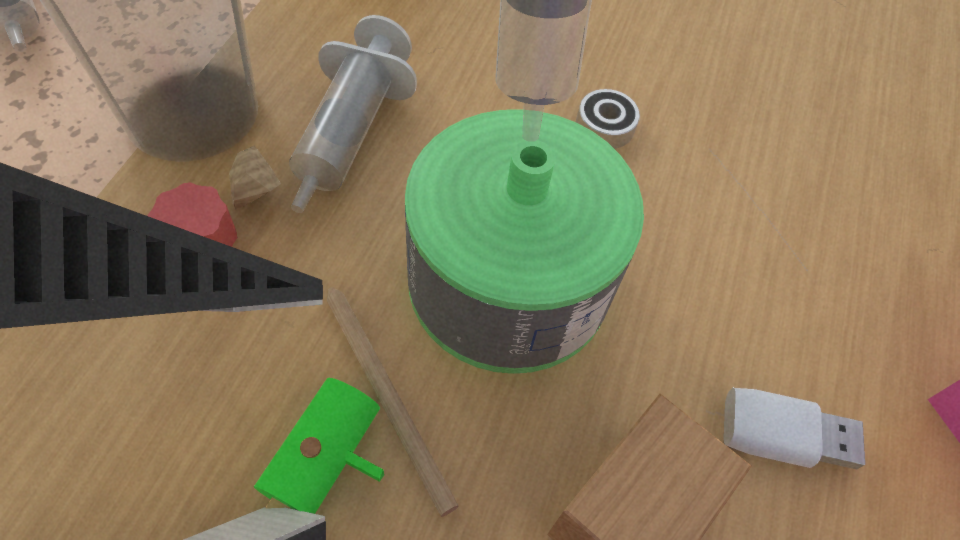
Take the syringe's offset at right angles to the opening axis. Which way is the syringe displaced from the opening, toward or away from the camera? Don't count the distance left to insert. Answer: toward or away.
toward

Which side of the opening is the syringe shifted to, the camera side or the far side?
The camera side, 2.6 mm.

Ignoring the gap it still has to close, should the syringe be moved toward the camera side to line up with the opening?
No

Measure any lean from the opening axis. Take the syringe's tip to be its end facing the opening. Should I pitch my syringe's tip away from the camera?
Yes.

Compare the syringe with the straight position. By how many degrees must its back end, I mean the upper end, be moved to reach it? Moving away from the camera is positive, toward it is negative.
-11°

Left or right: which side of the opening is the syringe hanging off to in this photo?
left

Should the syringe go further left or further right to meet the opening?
right

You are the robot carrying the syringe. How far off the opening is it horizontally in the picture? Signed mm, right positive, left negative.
-1.5 mm

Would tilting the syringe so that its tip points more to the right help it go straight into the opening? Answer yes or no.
no
